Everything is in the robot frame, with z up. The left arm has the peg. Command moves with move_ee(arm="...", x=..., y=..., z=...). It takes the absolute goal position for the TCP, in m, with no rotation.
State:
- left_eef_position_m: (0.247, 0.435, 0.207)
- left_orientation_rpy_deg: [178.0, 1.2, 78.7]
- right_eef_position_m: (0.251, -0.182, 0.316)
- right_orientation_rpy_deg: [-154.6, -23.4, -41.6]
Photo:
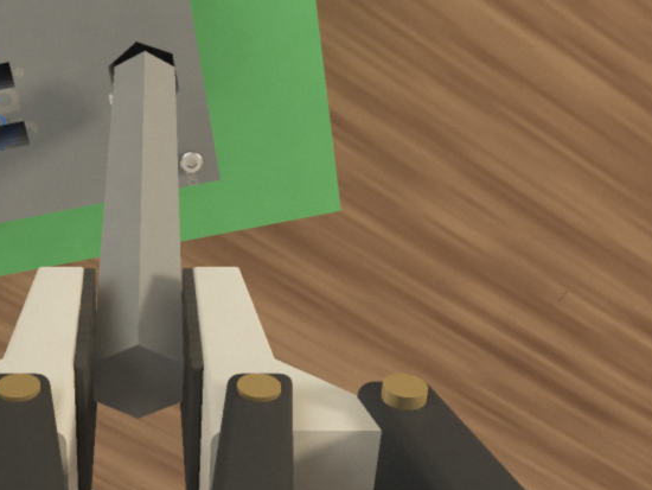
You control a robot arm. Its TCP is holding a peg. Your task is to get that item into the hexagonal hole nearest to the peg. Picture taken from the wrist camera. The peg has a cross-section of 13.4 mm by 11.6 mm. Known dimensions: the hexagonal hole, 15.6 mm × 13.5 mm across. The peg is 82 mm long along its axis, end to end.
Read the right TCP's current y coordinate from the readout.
-0.182
